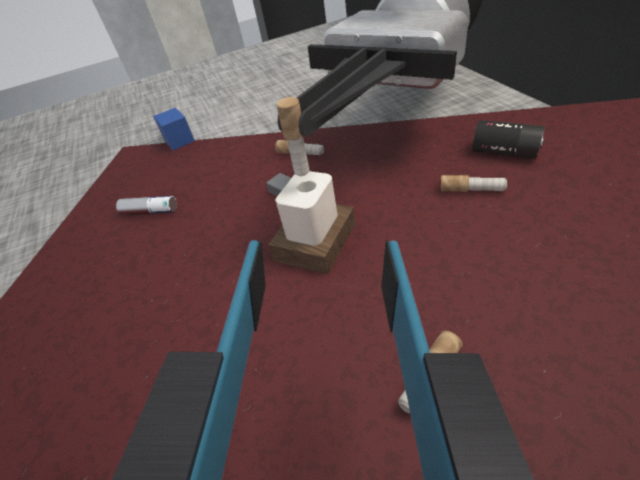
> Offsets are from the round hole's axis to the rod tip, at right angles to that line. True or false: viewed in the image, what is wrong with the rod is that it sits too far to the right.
False

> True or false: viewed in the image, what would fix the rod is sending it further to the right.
True

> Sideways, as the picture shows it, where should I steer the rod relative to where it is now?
Further right
